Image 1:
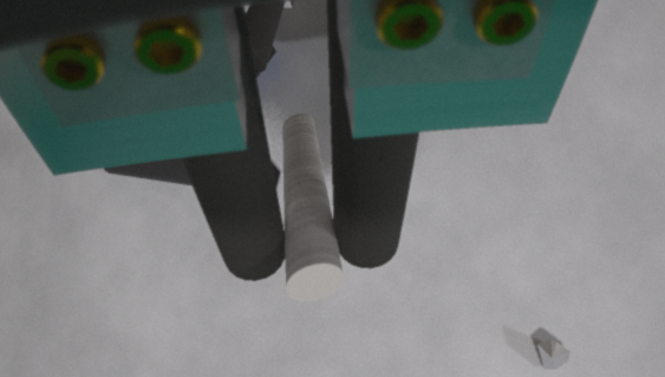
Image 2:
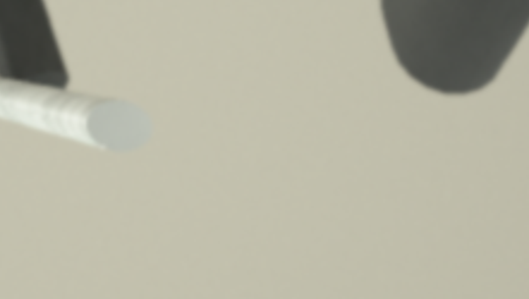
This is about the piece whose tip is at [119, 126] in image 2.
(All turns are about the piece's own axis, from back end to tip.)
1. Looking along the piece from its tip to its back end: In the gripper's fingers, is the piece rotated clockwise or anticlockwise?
clockwise
